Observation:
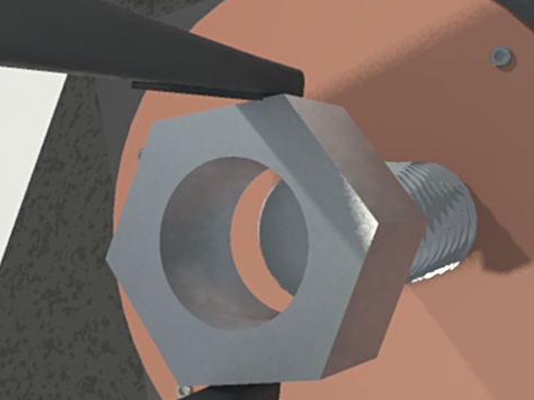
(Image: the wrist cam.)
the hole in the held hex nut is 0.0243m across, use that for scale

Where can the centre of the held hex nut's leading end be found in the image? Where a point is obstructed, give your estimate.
(296, 237)
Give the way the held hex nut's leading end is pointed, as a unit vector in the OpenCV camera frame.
[0.50, 0.08, 0.86]
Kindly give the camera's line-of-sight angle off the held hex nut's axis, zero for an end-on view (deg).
27
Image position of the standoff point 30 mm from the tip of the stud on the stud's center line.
(211, 251)
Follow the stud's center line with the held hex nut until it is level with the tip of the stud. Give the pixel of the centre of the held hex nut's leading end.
(315, 234)
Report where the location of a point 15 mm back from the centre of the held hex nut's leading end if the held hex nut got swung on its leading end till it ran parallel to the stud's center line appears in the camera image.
(245, 245)
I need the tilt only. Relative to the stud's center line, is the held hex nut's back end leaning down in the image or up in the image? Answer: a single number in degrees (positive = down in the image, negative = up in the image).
-2
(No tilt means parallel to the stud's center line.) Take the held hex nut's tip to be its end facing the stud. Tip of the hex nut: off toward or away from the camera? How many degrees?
Away, 3°
